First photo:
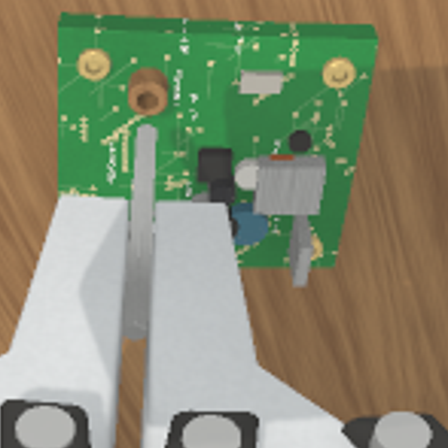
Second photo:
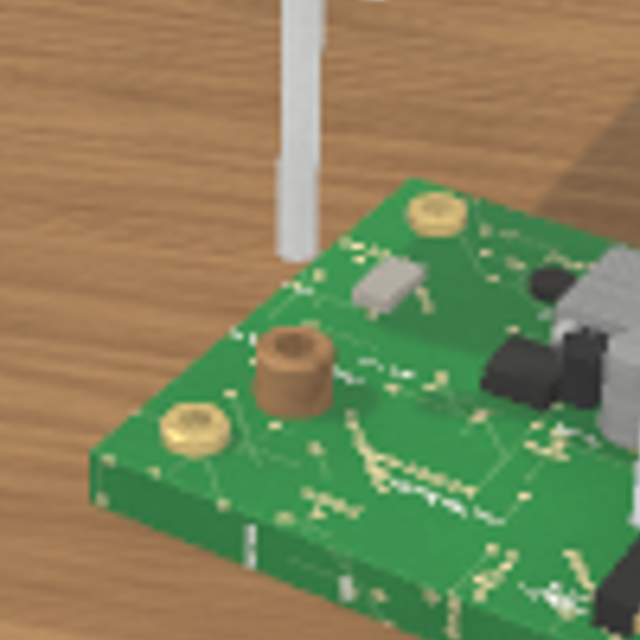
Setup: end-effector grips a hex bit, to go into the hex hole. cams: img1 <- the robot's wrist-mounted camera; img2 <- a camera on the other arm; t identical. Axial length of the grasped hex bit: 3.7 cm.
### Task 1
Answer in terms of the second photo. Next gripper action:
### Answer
It's lined up and straight, so push it straight in.
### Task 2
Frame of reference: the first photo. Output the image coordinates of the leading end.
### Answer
(146, 131)
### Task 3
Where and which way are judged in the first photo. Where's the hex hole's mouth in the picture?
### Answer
(147, 101)
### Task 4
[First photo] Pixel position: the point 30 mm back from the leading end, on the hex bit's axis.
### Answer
(137, 284)
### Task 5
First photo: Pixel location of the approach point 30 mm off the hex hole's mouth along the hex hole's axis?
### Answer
(140, 238)
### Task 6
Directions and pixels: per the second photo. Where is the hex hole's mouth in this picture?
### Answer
(294, 344)
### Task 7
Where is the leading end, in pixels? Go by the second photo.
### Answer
(297, 253)
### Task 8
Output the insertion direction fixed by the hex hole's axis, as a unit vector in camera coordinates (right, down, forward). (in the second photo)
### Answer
[-0.03, 0.84, 0.55]
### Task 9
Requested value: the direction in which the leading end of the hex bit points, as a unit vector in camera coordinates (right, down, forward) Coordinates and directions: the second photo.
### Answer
[-0.03, 0.83, 0.55]
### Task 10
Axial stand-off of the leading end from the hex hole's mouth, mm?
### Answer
7.8 mm
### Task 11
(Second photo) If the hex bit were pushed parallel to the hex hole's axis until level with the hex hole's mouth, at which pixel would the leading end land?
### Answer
(295, 343)
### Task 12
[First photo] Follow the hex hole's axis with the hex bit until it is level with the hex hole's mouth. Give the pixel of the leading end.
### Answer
(148, 101)
